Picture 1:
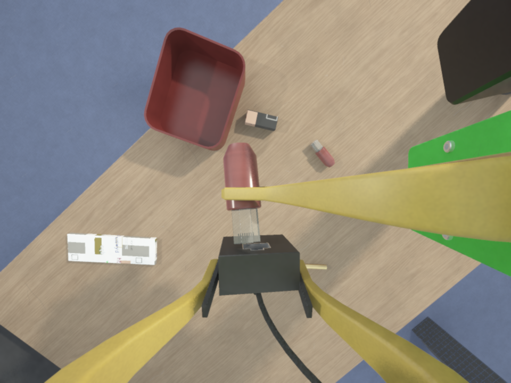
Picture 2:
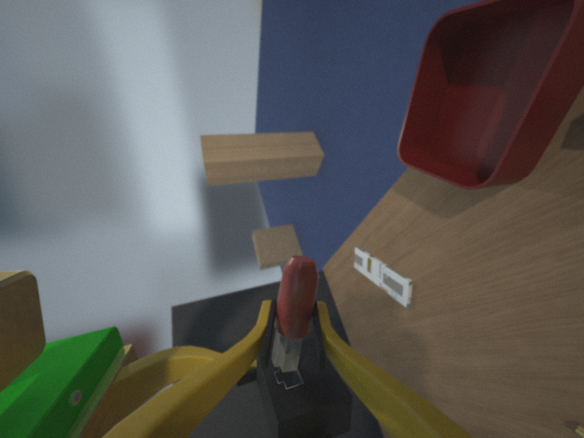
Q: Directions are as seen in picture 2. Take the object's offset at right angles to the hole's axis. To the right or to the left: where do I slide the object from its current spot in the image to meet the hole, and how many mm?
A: To the right, 2.2 mm
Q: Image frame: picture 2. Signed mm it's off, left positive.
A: 2.2 mm
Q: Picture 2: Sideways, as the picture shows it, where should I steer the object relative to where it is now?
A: Further right
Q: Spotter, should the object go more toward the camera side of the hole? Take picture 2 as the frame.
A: Yes
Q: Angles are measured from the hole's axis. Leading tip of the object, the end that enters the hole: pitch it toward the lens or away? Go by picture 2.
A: Away
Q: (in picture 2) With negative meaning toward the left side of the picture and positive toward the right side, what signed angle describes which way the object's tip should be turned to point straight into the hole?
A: +9°
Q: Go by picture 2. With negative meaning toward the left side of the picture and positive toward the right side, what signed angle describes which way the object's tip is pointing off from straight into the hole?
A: -9°
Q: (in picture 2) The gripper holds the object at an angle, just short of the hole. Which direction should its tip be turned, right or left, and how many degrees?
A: Right, 9 degrees
